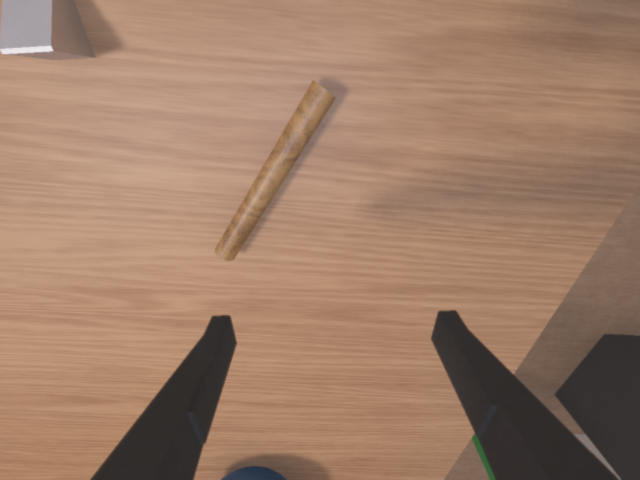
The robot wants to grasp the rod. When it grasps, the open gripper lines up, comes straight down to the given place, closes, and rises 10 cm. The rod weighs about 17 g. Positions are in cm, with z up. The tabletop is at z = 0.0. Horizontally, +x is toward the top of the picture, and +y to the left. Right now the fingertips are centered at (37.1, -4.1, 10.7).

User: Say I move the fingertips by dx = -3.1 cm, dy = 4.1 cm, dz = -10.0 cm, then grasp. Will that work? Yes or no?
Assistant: No

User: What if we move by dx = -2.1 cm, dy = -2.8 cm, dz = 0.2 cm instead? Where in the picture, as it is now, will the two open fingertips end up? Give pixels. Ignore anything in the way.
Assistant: (304, 365) and (488, 361)

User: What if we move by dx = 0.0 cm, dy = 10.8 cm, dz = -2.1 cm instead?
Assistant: (18, 297) and (191, 294)

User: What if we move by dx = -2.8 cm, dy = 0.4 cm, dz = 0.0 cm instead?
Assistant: (235, 373) and (412, 369)
